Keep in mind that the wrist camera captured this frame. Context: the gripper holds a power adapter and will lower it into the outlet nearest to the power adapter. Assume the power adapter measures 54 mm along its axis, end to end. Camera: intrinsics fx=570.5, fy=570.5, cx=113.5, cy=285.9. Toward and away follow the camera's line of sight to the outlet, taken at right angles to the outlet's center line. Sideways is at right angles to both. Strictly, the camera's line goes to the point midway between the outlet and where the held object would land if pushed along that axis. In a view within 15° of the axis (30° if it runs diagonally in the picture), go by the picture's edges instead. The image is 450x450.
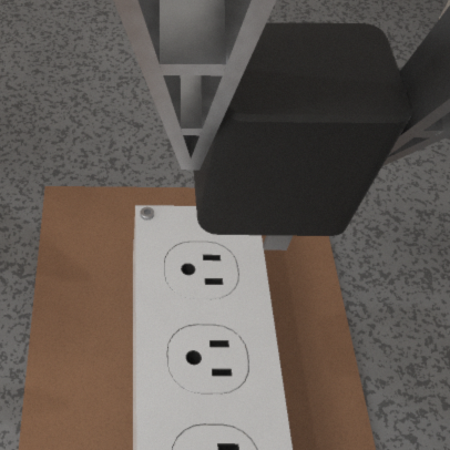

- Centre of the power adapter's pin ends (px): (252, 229)
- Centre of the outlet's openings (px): (208, 357)
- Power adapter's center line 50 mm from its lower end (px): (303, 81)
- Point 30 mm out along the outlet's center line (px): (219, 324)
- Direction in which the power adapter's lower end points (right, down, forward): [0.00, 0.52, 0.86]
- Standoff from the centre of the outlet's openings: 87 mm
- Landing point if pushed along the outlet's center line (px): (208, 357)
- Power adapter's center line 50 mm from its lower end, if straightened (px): (303, 81)
